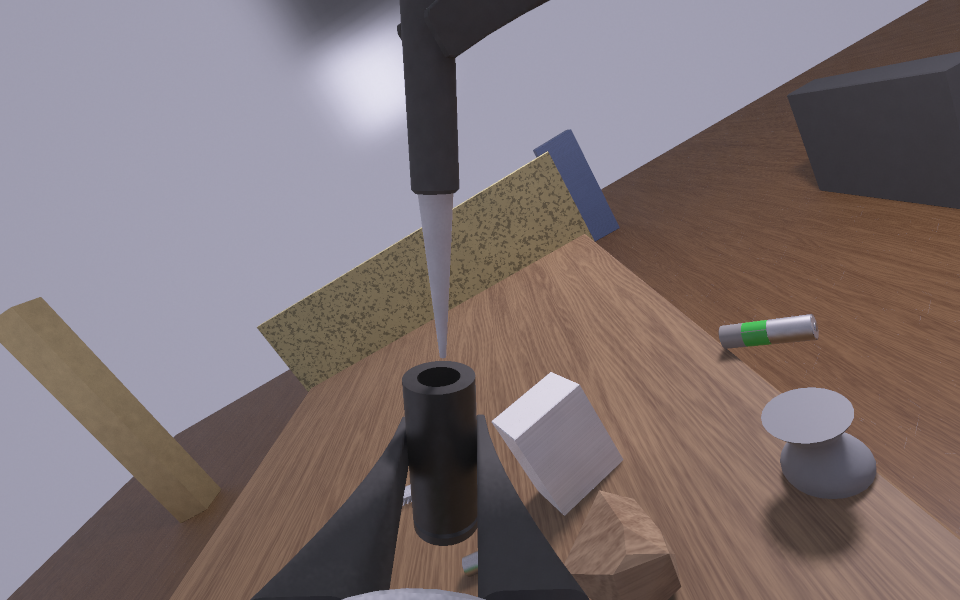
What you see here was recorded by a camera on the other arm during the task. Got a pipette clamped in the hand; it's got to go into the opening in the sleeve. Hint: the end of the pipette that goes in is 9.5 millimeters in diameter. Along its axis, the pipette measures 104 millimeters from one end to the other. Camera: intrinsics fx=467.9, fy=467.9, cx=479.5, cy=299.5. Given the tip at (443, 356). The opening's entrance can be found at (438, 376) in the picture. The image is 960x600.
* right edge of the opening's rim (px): (460, 375)
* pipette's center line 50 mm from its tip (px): (435, 184)
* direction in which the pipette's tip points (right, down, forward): [0.02, 0.95, 0.31]
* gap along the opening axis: 6.3 mm
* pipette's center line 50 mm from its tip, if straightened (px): (434, 184)
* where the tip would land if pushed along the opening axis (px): (443, 376)
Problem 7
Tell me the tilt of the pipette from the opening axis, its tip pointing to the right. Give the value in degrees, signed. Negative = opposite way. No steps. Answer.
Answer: 0
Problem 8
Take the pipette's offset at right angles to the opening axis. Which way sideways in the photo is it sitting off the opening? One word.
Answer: right
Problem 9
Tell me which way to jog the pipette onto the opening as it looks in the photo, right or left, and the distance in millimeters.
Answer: Left, 1.5 millimeters
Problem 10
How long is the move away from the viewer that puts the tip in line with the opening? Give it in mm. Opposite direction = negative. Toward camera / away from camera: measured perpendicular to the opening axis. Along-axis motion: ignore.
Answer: 0.0
